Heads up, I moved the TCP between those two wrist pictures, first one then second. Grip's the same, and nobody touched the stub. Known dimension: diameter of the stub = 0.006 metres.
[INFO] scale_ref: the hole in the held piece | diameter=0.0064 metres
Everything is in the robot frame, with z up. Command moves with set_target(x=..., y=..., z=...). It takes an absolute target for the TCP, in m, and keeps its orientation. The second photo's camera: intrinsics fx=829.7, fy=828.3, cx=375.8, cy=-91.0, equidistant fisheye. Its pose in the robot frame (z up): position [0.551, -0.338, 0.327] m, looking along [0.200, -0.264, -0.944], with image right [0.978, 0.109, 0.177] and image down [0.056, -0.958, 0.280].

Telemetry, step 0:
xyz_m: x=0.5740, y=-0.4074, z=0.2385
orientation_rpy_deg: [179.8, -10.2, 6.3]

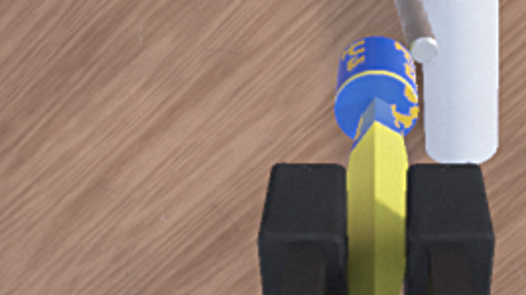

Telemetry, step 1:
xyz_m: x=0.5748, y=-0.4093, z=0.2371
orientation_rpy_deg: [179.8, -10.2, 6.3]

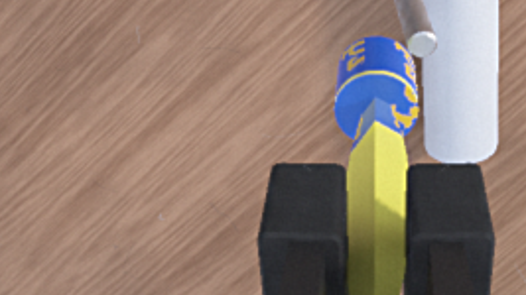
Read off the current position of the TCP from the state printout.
x=0.5748, y=-0.4093, z=0.2371
